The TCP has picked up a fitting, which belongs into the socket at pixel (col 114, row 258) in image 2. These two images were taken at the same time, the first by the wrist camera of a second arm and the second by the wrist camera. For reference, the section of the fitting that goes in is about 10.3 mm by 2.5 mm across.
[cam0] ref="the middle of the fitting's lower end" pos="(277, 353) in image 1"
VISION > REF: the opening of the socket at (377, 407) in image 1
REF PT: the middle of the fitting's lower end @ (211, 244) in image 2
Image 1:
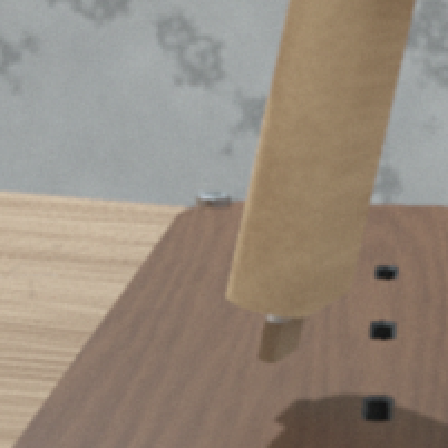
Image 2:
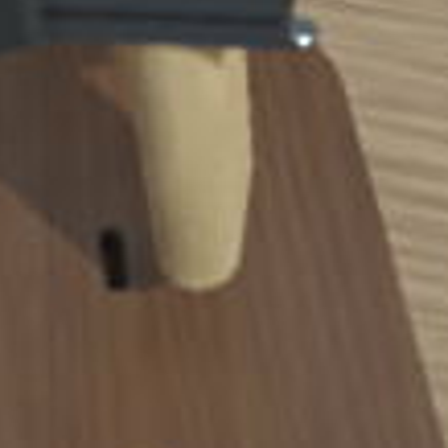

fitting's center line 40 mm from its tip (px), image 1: (345, 43)
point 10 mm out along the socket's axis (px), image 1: (379, 330)
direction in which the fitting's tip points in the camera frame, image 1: [-0.24, 0.96, 0.17]
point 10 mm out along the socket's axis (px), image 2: (119, 214)
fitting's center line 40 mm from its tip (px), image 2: (187, 37)
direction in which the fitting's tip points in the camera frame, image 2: [0.04, 0.65, 0.76]
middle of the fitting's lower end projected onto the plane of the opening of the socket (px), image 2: (205, 270)
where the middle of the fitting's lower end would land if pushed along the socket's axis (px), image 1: (276, 399)
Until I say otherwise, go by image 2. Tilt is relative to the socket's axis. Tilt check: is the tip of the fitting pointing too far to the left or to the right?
right
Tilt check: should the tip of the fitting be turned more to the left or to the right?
left
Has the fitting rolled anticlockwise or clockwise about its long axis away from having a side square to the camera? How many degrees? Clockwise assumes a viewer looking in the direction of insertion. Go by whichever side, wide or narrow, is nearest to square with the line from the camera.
clockwise, 13°
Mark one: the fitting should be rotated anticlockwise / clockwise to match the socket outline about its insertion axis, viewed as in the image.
anticlockwise
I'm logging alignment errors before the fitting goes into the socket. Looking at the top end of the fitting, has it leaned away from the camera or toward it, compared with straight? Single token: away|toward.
toward
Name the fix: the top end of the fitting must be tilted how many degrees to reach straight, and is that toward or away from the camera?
2 degrees away from the camera
